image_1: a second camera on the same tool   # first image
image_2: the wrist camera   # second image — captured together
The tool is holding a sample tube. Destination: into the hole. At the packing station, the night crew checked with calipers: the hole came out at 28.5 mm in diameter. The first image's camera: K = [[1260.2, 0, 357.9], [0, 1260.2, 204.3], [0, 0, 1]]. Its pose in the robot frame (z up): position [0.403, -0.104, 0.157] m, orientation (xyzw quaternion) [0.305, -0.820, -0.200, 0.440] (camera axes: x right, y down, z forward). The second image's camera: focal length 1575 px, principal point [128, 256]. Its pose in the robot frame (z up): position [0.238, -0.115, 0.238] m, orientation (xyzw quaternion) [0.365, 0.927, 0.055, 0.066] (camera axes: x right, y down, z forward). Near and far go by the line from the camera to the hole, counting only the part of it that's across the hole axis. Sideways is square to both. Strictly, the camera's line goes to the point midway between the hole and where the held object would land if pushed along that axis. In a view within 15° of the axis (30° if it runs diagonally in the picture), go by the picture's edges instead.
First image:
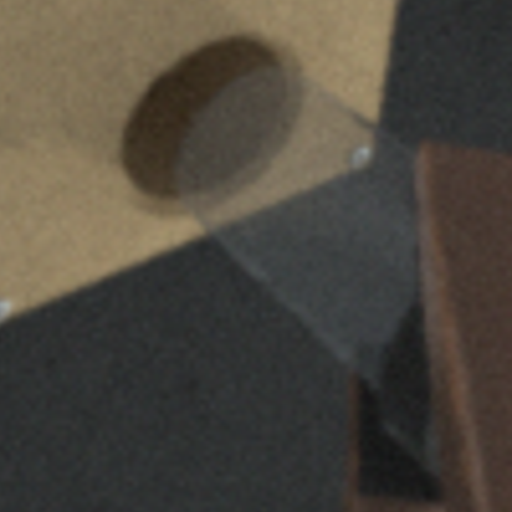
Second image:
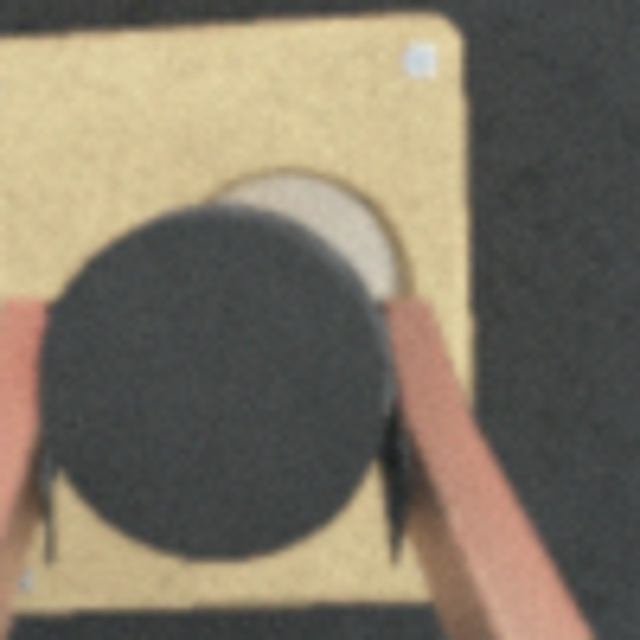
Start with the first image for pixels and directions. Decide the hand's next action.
Swing the sample tube's back end 5 deg to the left and 7 deg away from the viewer, pivoting on its leading end. Move the sample tube 2 mm to the left and 2 mm toward the viewer. Then push it straight in.
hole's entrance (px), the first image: [213, 129]
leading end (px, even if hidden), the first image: [250, 146]
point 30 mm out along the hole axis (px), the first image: [334, 256]
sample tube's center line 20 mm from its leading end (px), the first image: [333, 215]
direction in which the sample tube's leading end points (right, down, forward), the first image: [-0.61, -0.49, 0.62]
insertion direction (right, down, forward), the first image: [-0.60, -0.60, 0.53]
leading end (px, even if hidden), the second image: [287, 281]
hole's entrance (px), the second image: [286, 294]
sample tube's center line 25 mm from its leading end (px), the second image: [258, 320]
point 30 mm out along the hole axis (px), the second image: [290, 342]
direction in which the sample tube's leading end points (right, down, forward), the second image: [0.22, -0.15, 0.96]
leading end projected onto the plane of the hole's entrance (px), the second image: [286, 273]
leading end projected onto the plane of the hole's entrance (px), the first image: [229, 124]
